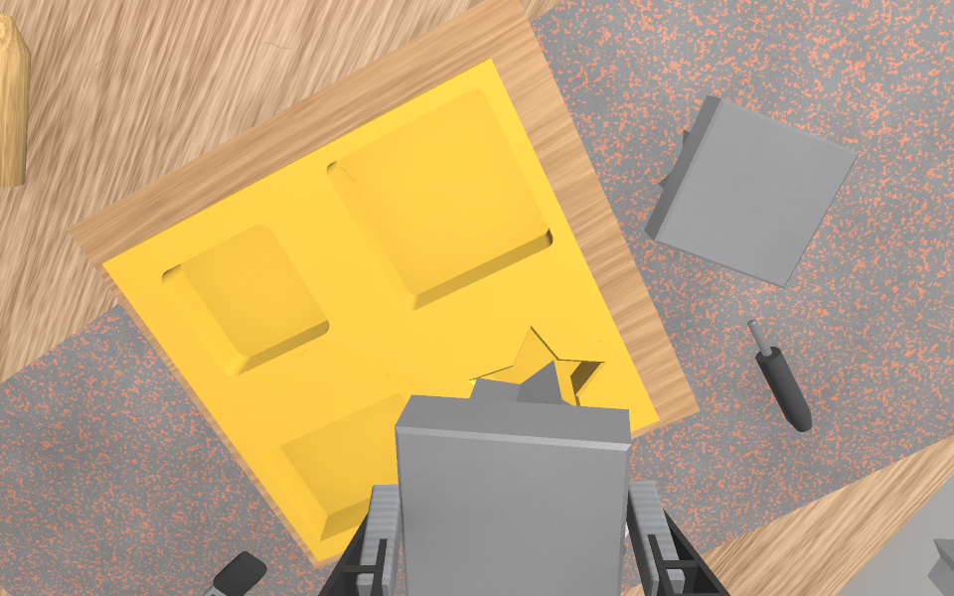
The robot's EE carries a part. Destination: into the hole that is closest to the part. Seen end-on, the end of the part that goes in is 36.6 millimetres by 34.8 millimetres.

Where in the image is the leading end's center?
[531, 416]

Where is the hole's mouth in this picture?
[539, 391]

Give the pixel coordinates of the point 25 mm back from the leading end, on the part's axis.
[522, 466]

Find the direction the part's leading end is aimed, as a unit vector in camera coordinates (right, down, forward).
[0.17, -0.34, 0.92]

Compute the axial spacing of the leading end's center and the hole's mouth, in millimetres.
46.3

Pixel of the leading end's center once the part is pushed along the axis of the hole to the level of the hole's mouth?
[522, 348]

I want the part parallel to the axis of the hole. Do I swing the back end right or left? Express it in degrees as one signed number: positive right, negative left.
9

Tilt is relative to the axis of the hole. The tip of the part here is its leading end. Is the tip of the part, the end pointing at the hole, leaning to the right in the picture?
Yes

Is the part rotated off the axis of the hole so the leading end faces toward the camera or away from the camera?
Away

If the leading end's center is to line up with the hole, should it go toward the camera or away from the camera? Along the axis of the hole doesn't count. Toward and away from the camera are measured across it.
Away

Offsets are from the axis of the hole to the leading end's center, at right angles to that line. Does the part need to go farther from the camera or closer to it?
Farther from the camera, by 17.8 mm.

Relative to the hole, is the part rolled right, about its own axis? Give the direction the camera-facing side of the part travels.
Yes

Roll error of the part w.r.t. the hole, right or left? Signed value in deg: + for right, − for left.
26
